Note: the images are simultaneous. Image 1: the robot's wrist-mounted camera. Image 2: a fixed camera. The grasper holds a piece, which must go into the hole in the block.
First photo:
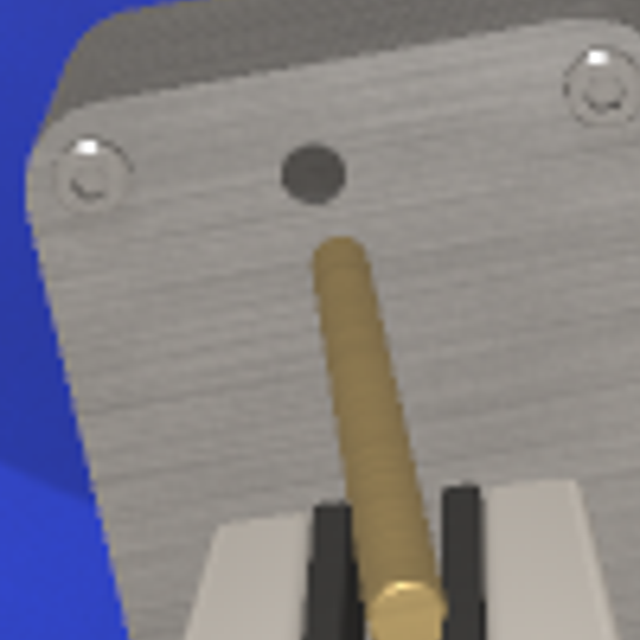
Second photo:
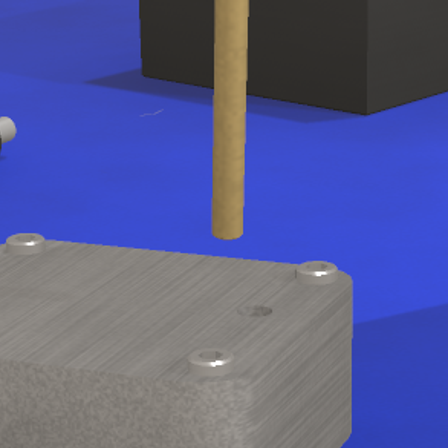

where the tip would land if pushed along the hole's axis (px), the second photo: x=228, y=313
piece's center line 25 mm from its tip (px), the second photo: x=230, y=50
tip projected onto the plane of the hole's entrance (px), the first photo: x=344, y=208
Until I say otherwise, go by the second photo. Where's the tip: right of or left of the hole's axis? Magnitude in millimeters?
left, 4 mm
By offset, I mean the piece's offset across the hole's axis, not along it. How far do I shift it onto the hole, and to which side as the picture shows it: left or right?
4 mm to the right
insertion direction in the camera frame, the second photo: [0.03, 0.90, 0.43]
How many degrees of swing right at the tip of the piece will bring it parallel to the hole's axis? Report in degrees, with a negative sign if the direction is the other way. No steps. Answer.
+2
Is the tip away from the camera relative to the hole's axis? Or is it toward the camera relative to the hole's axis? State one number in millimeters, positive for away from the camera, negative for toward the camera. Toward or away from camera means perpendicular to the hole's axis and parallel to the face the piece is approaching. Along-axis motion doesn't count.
0
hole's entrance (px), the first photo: x=313, y=174
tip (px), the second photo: x=227, y=234
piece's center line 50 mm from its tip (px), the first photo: x=388, y=520
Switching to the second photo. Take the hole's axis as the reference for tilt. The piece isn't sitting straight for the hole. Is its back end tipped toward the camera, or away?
Toward
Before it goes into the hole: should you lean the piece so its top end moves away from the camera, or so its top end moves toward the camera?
away
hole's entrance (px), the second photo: x=254, y=311
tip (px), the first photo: x=339, y=263
